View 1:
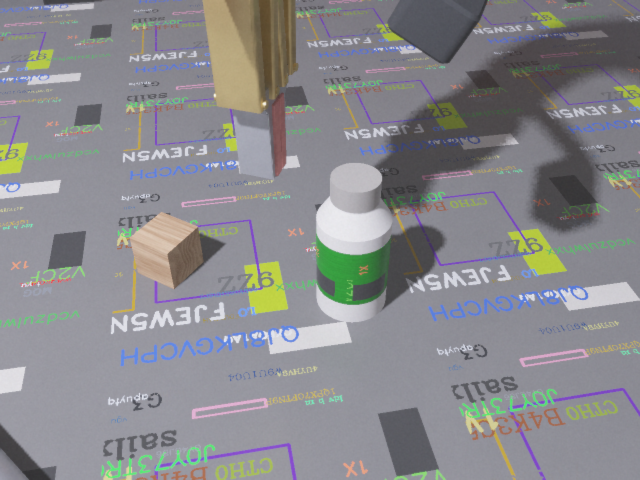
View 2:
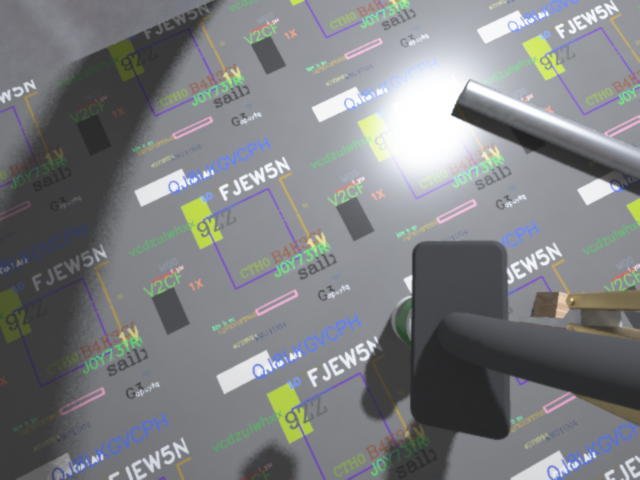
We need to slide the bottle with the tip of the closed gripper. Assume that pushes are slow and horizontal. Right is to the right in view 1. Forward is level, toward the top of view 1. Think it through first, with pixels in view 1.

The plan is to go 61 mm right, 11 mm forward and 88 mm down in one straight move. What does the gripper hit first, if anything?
Path of the gripper's tip: (263, 166) to (363, 267)
Height above the table: 87 mm to 0 mm
After 43 mm, a finger hits the bottle at (321, 205).
Answer: The bottle
